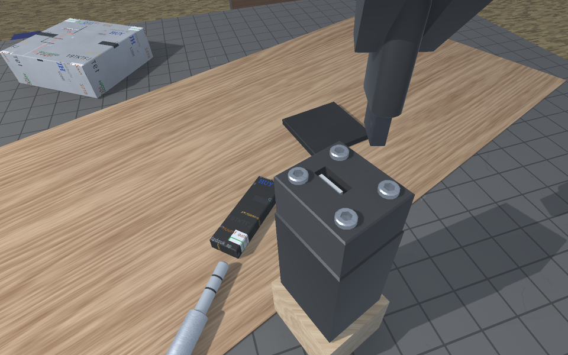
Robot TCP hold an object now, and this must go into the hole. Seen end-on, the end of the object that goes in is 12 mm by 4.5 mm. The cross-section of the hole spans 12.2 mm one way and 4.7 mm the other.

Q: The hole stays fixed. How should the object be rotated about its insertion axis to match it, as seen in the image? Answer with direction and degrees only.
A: counterclockwise 37 degrees

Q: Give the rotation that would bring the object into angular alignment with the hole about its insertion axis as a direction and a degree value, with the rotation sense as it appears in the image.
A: anticlockwise 37 deg

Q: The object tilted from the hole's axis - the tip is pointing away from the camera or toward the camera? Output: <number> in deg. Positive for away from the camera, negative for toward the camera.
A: -1

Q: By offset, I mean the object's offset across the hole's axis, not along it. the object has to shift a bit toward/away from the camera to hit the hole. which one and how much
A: toward, 12.6 mm

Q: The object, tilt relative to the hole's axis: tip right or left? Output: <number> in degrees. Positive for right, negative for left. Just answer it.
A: -1

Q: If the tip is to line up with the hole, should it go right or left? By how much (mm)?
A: left, 10.2 mm

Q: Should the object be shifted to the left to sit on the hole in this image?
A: Yes

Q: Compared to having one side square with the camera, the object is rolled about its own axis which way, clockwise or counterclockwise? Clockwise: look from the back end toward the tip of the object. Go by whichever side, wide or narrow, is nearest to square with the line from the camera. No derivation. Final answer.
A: counterclockwise
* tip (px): [373, 133]
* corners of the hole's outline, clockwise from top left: [314, 172], [325, 166], [352, 188], [341, 195]
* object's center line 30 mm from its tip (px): [395, 35]
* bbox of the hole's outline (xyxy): [314, 166, 352, 195]
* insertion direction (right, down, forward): [0.02, 0.71, 0.71]
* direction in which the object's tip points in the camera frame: [0.00, 0.71, 0.70]
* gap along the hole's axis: 9.7 mm
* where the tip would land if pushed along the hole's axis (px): [369, 157]
